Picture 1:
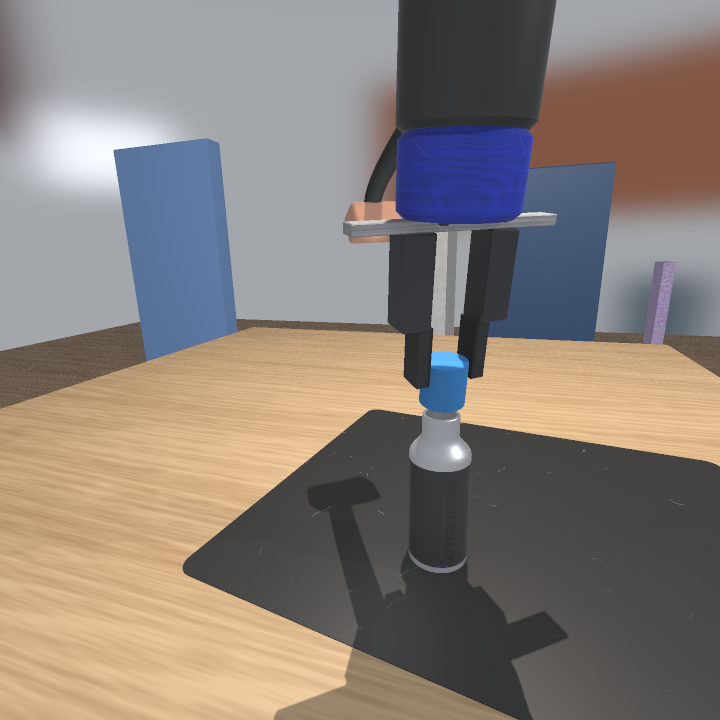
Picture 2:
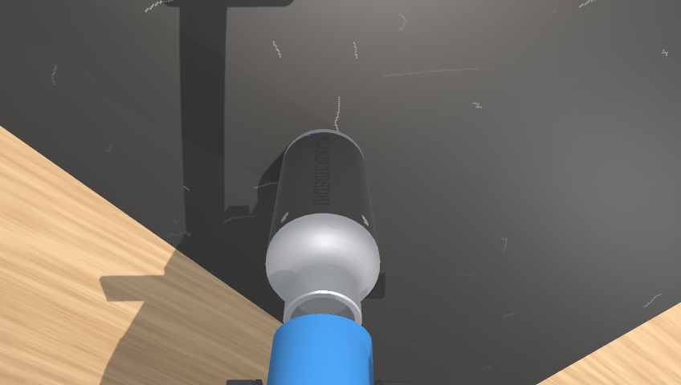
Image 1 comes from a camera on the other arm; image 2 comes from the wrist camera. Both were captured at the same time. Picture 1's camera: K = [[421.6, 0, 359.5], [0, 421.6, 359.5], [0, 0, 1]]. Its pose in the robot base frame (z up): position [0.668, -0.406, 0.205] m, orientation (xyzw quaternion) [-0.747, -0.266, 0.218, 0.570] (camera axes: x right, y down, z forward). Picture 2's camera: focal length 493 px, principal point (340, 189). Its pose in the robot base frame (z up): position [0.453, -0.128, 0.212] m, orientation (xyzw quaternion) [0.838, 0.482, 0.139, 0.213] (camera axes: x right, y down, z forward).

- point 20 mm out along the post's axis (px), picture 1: (442, 383)
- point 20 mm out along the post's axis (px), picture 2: (322, 376)

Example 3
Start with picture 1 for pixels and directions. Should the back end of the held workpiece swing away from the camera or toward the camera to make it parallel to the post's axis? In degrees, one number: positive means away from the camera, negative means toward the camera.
+9
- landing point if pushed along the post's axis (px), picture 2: (322, 322)
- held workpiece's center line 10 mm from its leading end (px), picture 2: (320, 375)
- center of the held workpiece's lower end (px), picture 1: (441, 401)

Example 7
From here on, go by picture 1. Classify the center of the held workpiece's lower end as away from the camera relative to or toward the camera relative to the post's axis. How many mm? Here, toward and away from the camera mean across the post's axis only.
0.0 mm
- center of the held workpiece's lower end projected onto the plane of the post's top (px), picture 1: (441, 413)
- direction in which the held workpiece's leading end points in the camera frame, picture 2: [0.01, -0.63, 0.78]
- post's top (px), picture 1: (441, 413)
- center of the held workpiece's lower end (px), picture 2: (322, 343)
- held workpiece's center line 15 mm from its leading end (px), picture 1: (443, 379)
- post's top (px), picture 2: (322, 322)
